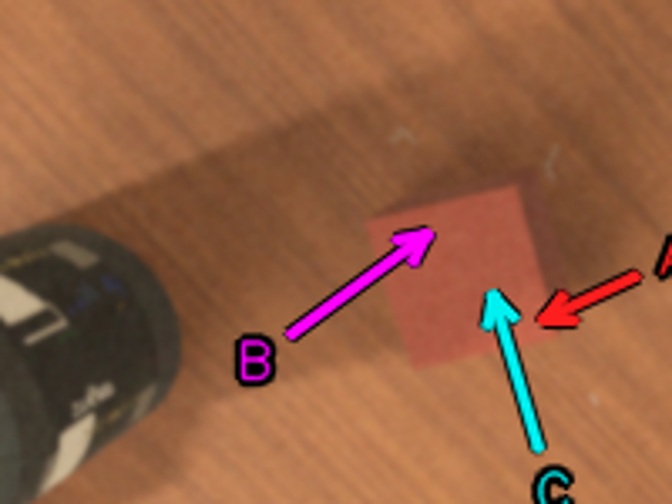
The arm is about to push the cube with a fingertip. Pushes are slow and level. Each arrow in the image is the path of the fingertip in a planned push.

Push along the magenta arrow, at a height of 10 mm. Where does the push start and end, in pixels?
From (291, 334) to (426, 234)

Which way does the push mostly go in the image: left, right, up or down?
right

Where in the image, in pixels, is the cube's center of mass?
(476, 265)

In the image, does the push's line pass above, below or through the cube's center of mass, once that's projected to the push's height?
Above it

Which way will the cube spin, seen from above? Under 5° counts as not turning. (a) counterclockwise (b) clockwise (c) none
b
